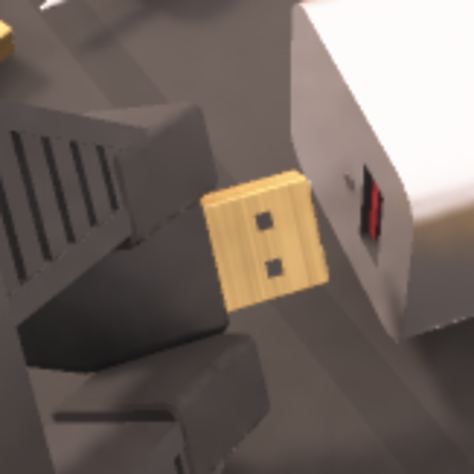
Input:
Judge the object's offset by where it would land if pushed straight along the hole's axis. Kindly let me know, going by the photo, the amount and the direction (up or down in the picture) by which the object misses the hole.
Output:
Up, 1 mm
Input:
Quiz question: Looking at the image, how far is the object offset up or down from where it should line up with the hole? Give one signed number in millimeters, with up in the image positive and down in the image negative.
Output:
+1 mm
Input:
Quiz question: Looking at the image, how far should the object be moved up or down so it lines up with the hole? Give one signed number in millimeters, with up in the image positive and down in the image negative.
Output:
-1 mm
